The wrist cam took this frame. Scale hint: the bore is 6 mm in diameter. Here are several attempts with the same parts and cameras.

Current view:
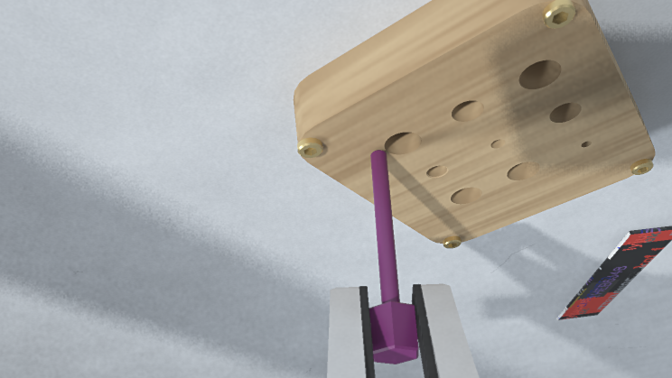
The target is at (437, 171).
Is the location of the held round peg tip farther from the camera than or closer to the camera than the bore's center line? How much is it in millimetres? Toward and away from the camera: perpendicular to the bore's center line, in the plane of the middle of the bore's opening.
16.3 mm closer

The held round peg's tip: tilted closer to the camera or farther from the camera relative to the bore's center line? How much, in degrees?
4° farther

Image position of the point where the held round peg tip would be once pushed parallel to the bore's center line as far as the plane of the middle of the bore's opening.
(378, 152)

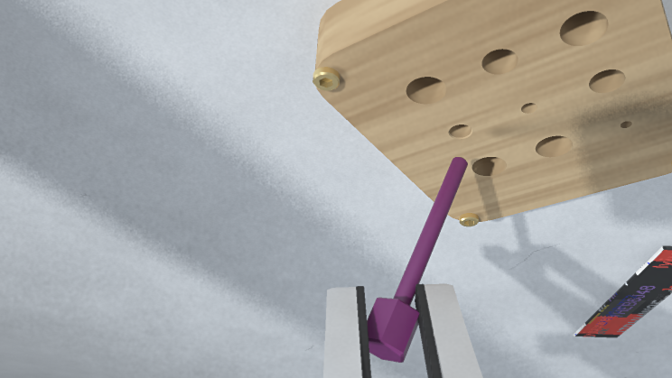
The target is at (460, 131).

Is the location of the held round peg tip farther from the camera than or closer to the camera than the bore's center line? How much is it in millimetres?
1.2 mm farther

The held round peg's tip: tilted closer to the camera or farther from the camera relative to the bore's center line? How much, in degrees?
5° farther

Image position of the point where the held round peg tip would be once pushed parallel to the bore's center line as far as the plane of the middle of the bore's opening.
(459, 134)

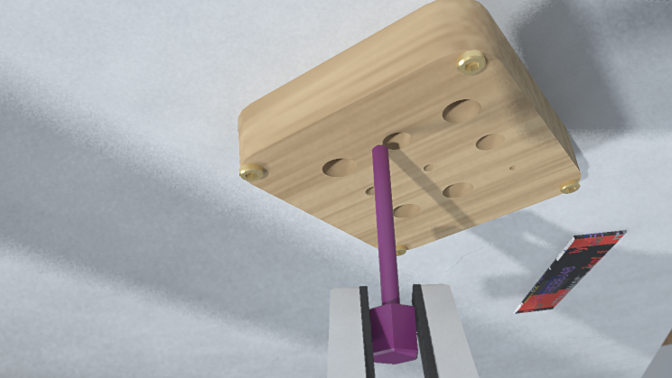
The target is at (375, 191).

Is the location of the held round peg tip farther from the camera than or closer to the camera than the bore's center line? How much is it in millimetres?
29.4 mm closer

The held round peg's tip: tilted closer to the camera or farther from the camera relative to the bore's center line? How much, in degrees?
3° farther

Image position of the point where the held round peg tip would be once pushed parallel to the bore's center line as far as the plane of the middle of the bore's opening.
(378, 138)

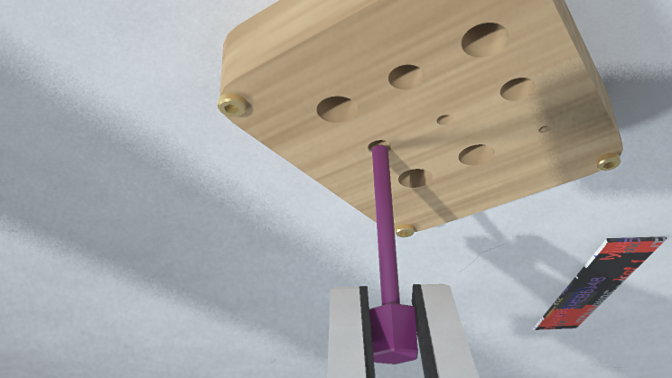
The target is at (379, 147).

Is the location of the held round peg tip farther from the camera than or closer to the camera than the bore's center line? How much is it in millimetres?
0.0 mm

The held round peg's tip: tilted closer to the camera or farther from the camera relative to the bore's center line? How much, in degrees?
0°

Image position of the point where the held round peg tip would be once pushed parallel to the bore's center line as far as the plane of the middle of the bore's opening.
(379, 147)

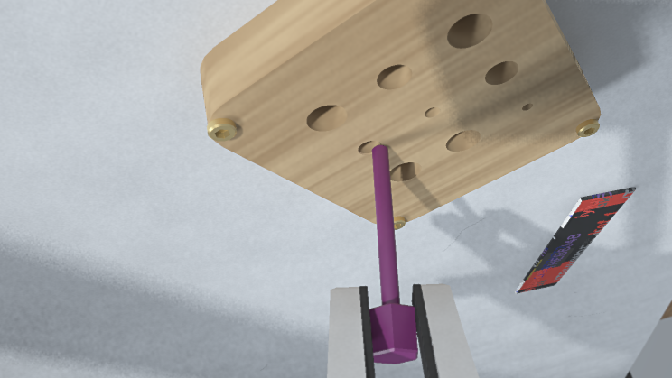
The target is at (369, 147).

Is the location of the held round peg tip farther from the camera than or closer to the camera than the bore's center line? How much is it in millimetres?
0.7 mm farther

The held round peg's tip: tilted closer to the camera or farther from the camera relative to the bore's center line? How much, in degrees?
3° farther

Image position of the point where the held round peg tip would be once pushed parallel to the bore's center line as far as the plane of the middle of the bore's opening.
(379, 146)

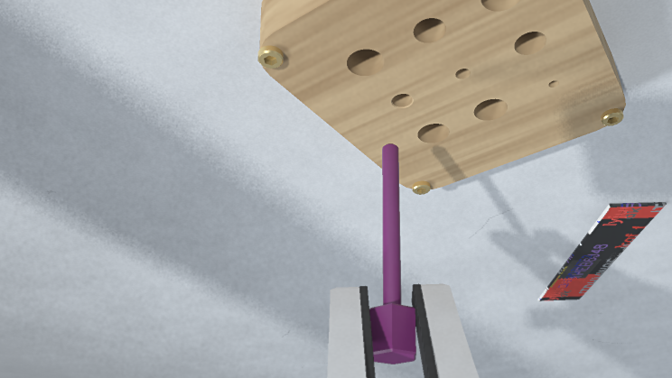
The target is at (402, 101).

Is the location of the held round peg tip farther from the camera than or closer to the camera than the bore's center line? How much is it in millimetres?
7.1 mm closer

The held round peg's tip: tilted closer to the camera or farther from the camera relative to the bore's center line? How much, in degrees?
0°

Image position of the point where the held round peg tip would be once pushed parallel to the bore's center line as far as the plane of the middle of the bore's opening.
(385, 86)

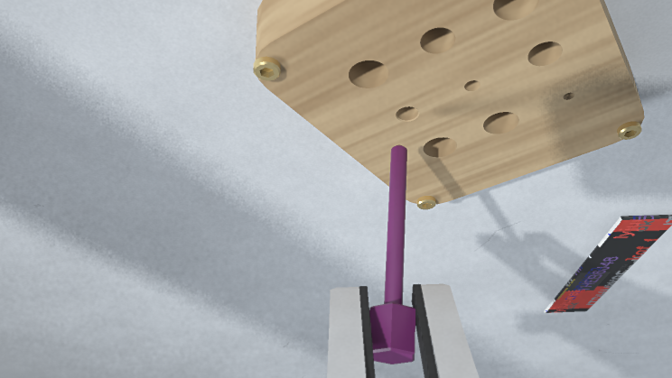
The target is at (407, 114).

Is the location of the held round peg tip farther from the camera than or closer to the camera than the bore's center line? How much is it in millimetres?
0.7 mm farther

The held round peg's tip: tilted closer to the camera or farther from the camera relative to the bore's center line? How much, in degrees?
1° farther

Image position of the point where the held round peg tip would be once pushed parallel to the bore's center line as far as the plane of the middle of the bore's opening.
(396, 117)

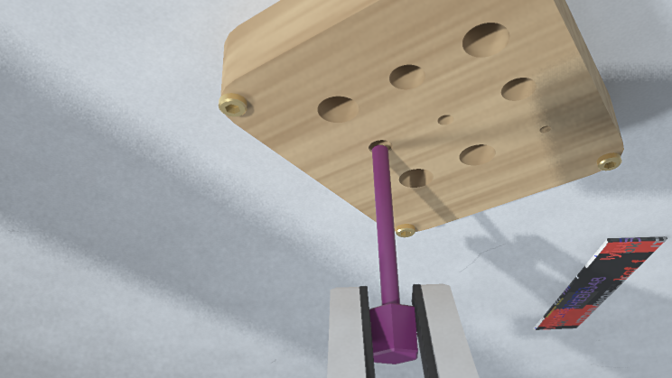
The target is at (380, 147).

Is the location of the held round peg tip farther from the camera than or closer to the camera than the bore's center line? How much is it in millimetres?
0.0 mm

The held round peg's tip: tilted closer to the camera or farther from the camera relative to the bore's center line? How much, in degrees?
0°

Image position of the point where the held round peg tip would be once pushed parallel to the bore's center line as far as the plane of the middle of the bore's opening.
(379, 147)
